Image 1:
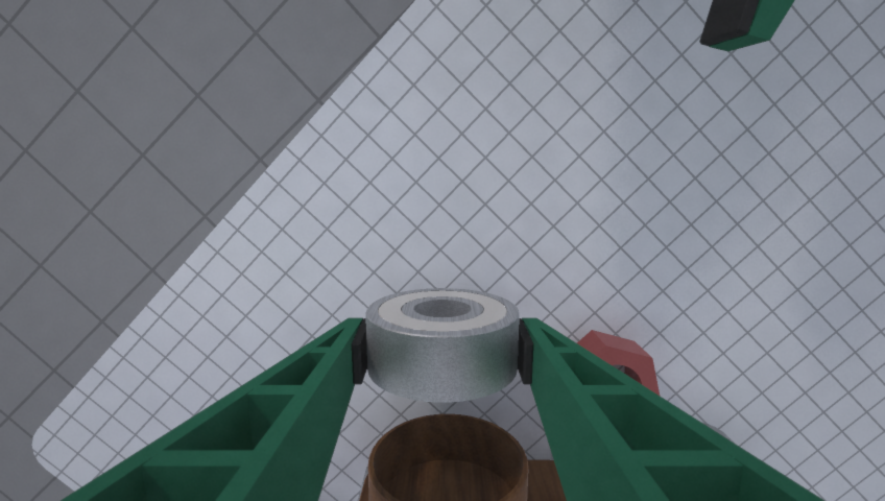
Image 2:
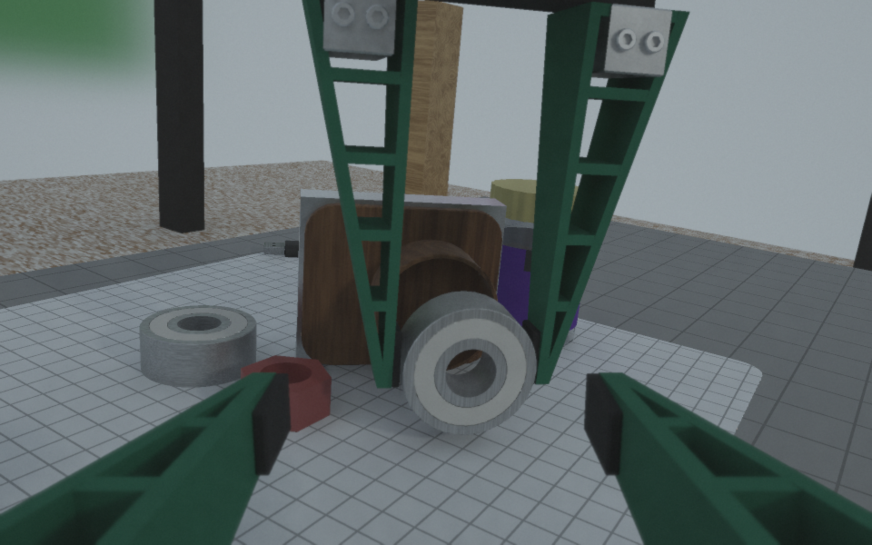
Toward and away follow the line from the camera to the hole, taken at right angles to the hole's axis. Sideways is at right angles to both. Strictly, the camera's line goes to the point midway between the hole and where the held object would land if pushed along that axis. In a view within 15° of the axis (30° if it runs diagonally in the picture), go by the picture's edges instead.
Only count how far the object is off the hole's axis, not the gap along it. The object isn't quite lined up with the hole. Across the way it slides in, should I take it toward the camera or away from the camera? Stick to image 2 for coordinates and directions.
toward
